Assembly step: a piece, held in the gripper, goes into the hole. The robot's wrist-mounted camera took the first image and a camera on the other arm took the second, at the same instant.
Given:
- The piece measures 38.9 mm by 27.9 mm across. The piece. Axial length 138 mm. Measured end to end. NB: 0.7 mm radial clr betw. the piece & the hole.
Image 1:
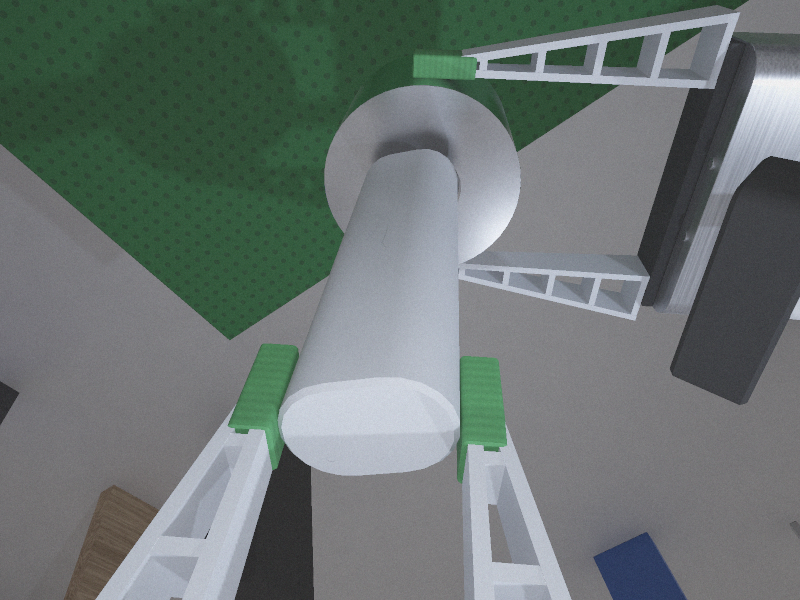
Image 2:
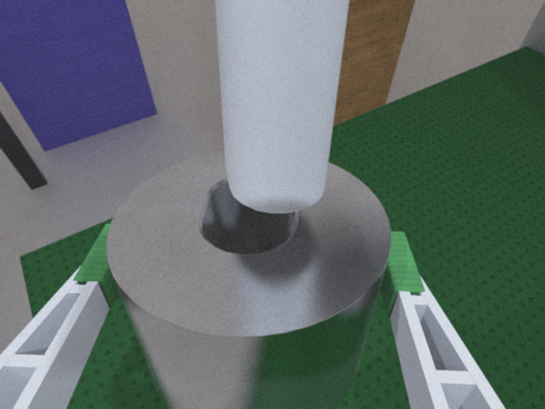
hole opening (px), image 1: (413,188)
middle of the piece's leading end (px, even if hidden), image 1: (411,183)
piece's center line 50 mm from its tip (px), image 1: (401,238)
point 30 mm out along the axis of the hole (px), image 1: (409,218)
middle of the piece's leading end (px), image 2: (273,177)
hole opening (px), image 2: (250,208)
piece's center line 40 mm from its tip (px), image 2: (277,37)
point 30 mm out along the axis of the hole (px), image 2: (246,122)
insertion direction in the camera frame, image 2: [0.00, 0.79, 0.61]
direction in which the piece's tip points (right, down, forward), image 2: [-0.02, 0.80, 0.60]
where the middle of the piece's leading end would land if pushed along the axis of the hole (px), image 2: (272,207)
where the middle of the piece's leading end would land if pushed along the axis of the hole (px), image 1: (412,172)
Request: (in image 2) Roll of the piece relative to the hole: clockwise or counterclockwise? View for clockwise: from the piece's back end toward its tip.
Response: counterclockwise
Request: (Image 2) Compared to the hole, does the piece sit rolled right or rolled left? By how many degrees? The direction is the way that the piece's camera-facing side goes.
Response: right, 13.7°
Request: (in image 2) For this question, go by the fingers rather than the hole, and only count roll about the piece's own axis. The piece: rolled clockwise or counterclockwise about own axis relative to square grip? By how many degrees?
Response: counterclockwise, 13.7°
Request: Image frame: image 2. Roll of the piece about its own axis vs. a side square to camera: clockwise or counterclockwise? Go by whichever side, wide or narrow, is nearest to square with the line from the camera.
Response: counterclockwise
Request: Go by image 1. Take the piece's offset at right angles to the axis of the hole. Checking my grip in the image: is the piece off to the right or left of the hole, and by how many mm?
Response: Left, 1.2 mm
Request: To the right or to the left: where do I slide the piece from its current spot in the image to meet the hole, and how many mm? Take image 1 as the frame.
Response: To the right, 1.2 mm
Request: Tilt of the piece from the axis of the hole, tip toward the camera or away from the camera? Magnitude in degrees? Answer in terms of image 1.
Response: away, 1.0°
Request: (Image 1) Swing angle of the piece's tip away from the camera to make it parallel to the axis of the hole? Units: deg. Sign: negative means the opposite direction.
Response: -1.0
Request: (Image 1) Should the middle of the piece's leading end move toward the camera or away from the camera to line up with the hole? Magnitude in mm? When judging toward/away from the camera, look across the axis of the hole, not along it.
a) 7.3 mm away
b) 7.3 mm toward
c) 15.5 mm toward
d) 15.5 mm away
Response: a
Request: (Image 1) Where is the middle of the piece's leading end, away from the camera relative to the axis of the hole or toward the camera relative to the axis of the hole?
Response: toward
